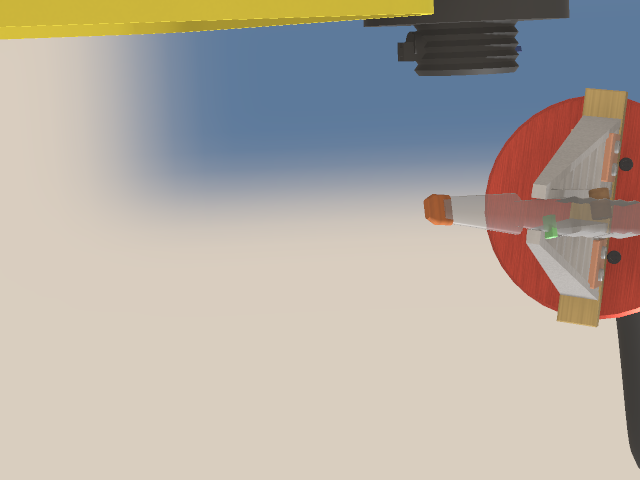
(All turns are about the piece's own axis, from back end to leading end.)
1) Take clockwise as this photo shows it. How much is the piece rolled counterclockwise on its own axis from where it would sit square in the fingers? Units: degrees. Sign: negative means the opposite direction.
17.7

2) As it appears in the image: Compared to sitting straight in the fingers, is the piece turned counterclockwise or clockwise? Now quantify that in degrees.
17.7° counterclockwise

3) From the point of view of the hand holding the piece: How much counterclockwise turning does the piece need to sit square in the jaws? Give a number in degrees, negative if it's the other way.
17.7
